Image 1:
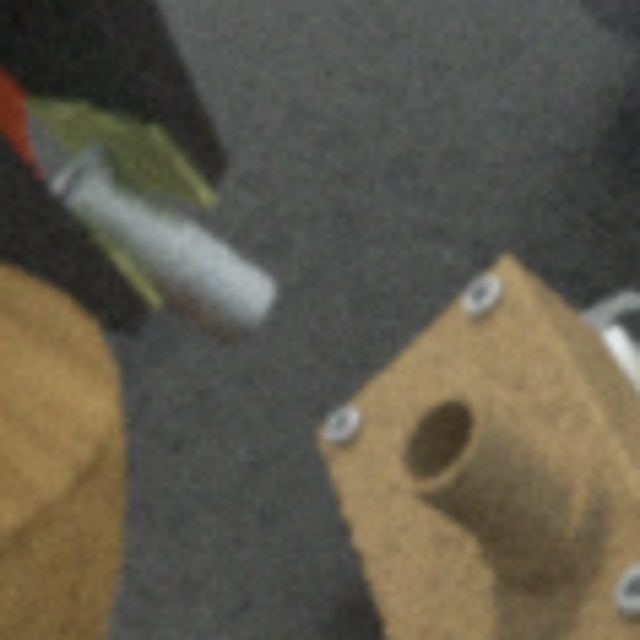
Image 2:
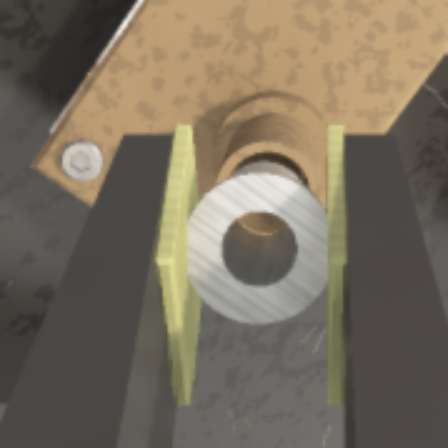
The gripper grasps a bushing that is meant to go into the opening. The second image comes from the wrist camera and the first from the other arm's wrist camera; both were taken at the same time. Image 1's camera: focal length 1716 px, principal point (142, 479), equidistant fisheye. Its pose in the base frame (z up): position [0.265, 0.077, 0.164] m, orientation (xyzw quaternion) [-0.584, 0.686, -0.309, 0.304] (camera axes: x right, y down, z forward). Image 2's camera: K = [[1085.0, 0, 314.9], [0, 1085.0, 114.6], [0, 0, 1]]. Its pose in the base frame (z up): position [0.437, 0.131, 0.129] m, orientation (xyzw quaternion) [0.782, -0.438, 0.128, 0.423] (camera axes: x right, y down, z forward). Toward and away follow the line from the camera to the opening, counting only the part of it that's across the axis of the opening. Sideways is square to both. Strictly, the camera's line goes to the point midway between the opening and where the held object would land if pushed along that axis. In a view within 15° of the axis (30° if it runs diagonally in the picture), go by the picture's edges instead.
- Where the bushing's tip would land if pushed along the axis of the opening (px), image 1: (406, 428)
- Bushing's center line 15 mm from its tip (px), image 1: (132, 232)
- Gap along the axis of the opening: 24.6 mm
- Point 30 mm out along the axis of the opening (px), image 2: (253, 284)
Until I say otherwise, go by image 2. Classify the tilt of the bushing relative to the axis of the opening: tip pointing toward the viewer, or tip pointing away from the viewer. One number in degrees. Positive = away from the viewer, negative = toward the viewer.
9
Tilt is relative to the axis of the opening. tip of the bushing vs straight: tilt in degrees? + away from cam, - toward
+9°
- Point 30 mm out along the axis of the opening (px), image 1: (238, 294)
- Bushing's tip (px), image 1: (248, 313)
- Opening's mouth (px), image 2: (267, 192)
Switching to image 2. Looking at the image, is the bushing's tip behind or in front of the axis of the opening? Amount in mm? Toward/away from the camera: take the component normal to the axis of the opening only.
In front, 5.9 mm
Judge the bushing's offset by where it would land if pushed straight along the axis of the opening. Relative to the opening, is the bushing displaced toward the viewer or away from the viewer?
Toward the viewer
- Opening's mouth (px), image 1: (437, 440)
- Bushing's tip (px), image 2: (264, 205)
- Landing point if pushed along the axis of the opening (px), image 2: (273, 144)
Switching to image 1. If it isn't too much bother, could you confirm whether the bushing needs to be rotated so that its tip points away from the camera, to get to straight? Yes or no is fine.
Yes
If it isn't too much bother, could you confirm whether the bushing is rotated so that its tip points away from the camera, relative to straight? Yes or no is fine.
No
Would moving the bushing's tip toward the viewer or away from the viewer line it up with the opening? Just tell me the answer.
Toward
